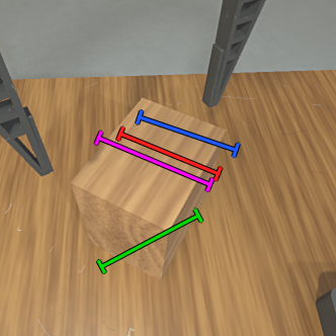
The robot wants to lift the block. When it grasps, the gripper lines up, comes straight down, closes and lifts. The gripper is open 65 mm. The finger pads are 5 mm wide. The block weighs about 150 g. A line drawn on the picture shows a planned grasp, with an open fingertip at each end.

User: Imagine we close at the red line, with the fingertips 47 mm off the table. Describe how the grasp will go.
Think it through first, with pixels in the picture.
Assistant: Open fingertips: (120, 133) and (218, 173)
Way in: clear.
The fingers overlap it by 23 mm from their tips.
Width at the pads: 51 mm
Once gripped, the pads press on it head-on.
Weight: about 150 g
Center of mass: (152, 191), 22 mm horizontally from the middle of where it's gripped
The pads can hold that.
Answer: It's held firmly, and lifts cleanly.
